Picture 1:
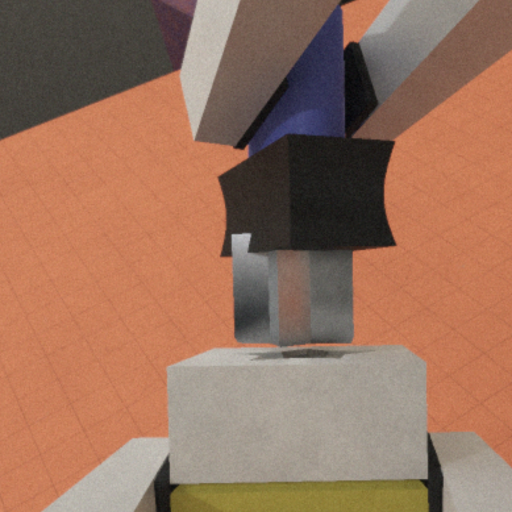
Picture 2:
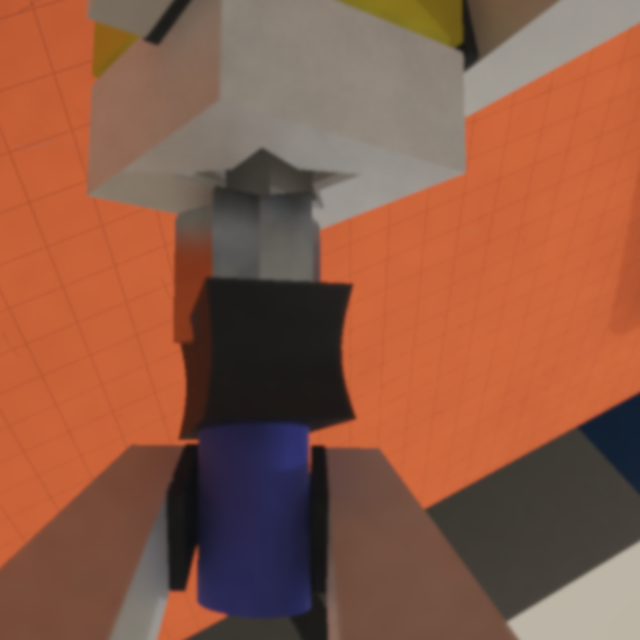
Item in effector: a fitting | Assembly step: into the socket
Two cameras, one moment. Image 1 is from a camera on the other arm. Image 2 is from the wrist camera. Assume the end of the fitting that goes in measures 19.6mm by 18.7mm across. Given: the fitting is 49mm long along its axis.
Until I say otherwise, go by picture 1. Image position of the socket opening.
(303, 354)
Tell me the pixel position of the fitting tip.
(298, 341)
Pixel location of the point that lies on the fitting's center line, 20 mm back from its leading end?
(295, 217)
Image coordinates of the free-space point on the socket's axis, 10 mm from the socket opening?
(302, 289)
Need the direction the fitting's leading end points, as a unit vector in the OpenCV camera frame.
[0.02, 1.00, 0.07]
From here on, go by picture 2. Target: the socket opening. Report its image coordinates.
(267, 184)
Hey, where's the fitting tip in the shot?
(252, 209)
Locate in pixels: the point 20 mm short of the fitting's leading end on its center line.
(252, 361)
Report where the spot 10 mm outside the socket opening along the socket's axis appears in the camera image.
(266, 262)
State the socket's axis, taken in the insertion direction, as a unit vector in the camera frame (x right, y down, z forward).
[0.01, -0.99, 0.15]
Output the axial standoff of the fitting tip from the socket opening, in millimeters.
1.7
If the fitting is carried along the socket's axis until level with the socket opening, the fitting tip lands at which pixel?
(252, 197)
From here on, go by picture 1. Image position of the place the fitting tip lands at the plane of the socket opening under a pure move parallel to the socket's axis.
(299, 351)
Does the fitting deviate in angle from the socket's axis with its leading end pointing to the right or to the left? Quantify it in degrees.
0°
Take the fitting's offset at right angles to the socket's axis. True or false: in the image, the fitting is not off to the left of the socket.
False
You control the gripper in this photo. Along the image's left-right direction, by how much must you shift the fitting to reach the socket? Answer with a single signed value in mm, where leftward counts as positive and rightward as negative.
-0.7 mm
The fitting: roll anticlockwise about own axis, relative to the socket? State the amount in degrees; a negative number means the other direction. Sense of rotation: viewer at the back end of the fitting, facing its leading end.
23
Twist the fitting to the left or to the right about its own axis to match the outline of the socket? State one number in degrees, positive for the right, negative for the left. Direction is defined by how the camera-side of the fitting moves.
-23
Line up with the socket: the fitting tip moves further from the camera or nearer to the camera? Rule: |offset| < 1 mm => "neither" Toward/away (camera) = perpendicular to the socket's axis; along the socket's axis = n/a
nearer
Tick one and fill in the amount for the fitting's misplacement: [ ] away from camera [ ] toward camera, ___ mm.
Away from camera, 5.1 mm
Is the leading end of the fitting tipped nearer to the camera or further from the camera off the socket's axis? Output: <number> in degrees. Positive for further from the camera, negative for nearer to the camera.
1
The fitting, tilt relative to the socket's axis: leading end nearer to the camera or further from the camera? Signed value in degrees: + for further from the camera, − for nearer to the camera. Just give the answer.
1
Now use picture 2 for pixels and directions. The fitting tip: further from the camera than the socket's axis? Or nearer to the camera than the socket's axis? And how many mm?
4.8 mm further
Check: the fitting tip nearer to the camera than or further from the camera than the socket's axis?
further
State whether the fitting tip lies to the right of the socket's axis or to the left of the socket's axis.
left
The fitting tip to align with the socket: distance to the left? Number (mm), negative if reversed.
-1.9
